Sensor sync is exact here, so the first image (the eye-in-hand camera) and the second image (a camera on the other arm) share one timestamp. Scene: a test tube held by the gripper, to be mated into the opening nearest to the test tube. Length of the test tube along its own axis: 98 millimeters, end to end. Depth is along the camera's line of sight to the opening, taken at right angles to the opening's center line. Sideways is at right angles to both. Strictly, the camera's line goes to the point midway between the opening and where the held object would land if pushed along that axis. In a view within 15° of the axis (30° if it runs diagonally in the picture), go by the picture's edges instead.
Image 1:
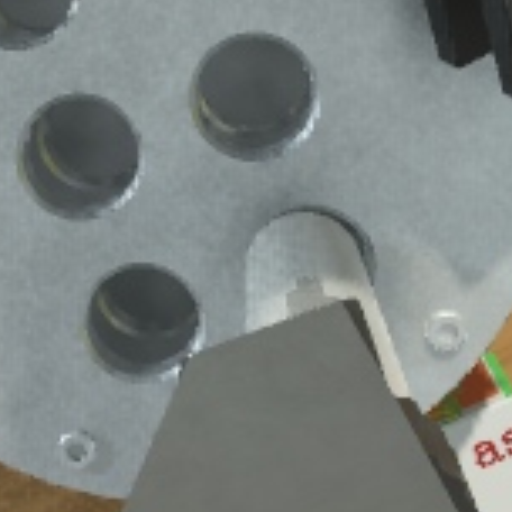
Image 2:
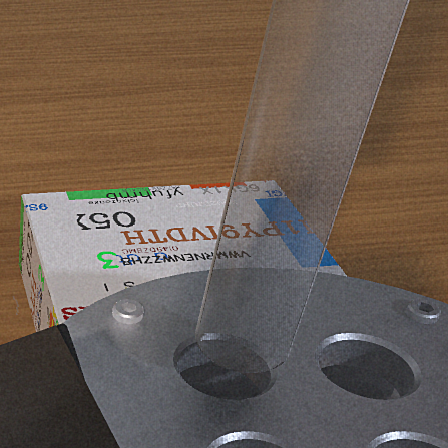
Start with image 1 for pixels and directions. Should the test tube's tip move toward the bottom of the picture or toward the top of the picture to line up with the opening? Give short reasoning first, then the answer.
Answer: Tip at (303,267), opening at (312,268)
Gap along the axis ≈ 6.8 mm
Pushed straight in, it lands at (301,256)
Its miss has a component of 11.3 px toward the top of the picture
Scale that way ≈ 6.34 px/mm
Offset = 11.3 / 6.34 = 1.8 mm
Final answer: Down
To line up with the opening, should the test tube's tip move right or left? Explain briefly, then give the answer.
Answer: Tip at (303,267), opening at (312,268)
Gap along the axis ≈ 6.8 mm
Pushed straight in, it lands at (301,256)
Its miss has a component of 11.8 px left
Scale that way ≈ 6.53 px/mm
Offset = 11.8 / 6.53 = 1.8 mm
Final answer: Right
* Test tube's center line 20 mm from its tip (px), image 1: (309,302)
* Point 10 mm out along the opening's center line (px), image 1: (316,284)
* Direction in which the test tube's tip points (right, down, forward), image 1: [0.00, -0.37, 0.93]
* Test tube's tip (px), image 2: (240,345)
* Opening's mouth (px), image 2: (224,364)
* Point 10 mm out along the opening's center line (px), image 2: (235,324)
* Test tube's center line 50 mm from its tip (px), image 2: (316,79)
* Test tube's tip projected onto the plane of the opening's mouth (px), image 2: (233,372)
